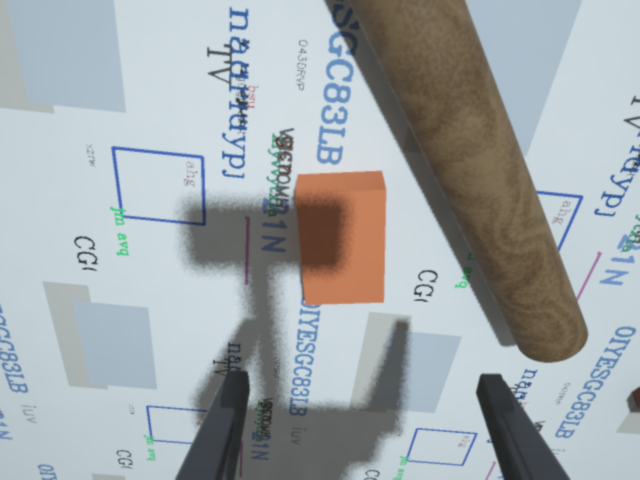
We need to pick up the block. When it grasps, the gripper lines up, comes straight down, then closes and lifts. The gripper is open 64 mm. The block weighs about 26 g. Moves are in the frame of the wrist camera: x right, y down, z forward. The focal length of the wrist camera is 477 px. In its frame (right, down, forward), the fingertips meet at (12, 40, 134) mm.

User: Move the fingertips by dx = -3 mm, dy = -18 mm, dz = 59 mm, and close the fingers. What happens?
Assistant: The fingers miss it, and close on air.

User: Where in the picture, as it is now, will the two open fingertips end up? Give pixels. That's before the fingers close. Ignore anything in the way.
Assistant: (263, 293) and (421, 294)

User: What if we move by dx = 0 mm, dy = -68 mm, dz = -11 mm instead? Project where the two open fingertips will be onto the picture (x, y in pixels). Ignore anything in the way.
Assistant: (243, 129) and (490, 130)

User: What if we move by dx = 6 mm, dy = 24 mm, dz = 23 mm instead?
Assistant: (277, 431) and (471, 433)

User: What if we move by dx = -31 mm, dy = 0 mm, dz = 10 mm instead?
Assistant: (152, 370) and (363, 372)

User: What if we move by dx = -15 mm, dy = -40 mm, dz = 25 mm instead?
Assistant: (214, 238) and (406, 240)

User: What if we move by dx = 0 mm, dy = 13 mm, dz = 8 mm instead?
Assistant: (254, 417) and (469, 420)

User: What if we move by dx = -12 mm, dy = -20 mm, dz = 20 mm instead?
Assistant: (222, 300) and (420, 302)

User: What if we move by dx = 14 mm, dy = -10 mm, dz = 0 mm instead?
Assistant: (299, 343) and (527, 345)
